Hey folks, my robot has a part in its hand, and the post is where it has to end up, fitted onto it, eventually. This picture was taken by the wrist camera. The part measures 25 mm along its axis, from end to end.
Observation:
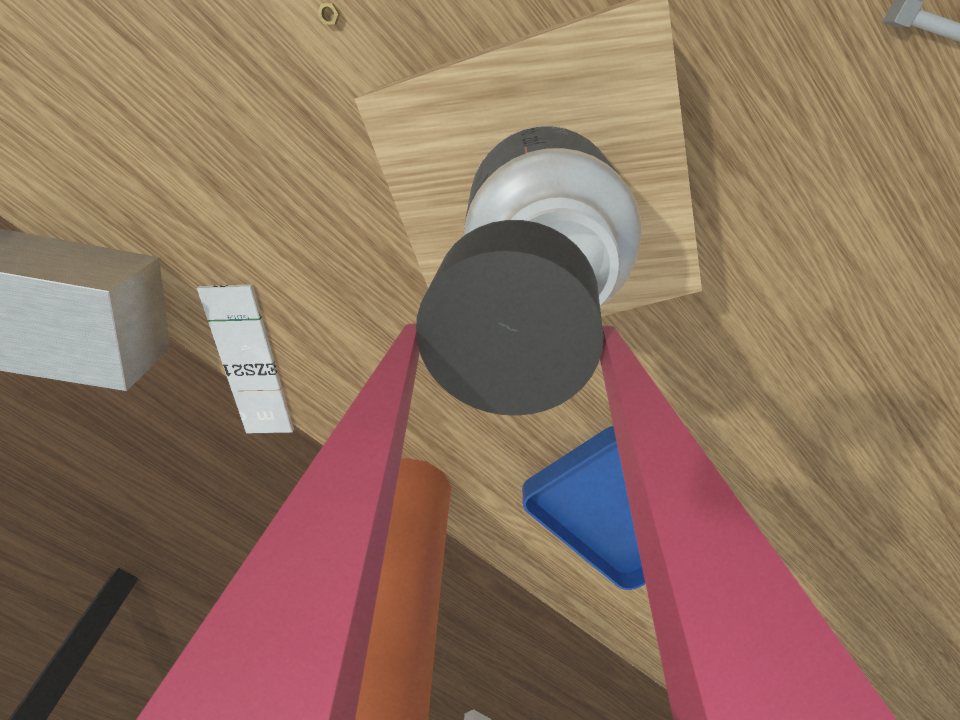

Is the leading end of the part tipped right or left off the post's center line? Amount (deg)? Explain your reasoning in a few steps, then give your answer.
Leading end at (515, 299)
20 mm back along its center line: (509, 331)
If it were straight, that would be at (517, 331)
The difference has a component of 7.4 px left
At about 3.69 px/mm, that's 7.4 / 3.69 = 2.0 mm
Its tail end leans asin(2.0 / 20) = 6° that way, so its leading end points right
Answer: right, 6°
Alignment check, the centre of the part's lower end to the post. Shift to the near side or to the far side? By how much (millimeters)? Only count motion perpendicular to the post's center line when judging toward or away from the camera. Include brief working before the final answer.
Leading end at (515, 299), post at (558, 270)
Gap along the axis ≈ 39.7 mm
Pushed straight on, it lands at (512, 252)
Its miss has a component of 24.7 px to the near side
Scale that way ≈ 2.56 px/mm
Offset = 24.7 / 2.56 = 9.6 mm
Answer: far side, 9.6 mm
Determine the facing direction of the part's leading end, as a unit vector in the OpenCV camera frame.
[0.12, -0.51, 0.85]
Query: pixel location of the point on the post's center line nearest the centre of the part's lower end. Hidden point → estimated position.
(570, 319)
